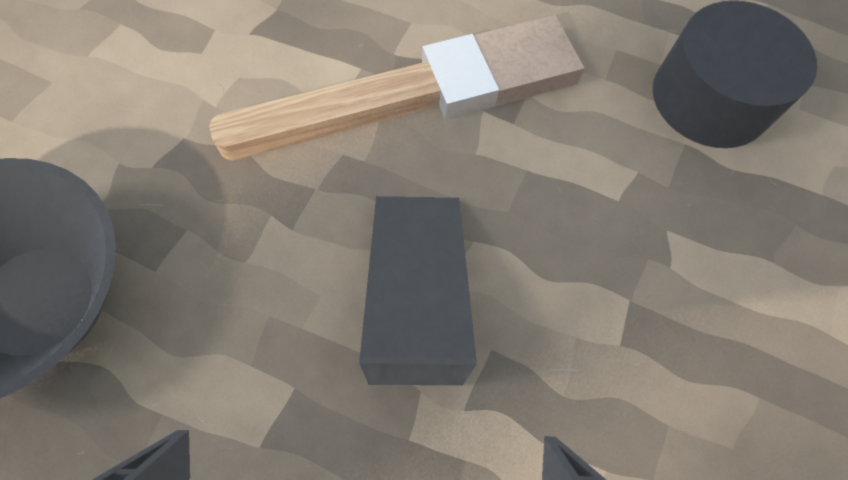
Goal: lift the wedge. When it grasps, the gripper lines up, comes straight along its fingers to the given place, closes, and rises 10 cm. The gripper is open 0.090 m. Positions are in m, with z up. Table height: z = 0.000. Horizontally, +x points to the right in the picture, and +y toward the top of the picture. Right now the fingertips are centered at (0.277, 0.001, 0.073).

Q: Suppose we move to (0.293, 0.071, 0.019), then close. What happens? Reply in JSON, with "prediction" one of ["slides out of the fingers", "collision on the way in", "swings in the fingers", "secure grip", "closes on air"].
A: {"prediction": "secure grip"}

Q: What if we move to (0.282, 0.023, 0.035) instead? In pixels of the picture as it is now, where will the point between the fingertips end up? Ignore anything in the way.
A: (392, 389)
